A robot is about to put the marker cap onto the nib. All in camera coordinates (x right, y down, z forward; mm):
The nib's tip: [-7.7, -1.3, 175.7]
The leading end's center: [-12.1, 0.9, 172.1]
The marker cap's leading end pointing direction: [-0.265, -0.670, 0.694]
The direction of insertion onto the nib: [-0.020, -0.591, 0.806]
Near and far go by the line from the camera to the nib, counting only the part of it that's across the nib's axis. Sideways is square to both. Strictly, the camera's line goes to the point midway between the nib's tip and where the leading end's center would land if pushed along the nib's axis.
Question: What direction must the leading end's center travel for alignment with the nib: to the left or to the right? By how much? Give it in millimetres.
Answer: 4.5 mm right
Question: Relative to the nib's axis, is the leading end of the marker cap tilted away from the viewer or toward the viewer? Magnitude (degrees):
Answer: 7° toward
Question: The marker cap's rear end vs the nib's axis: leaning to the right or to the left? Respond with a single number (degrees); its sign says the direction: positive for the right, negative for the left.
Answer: 15
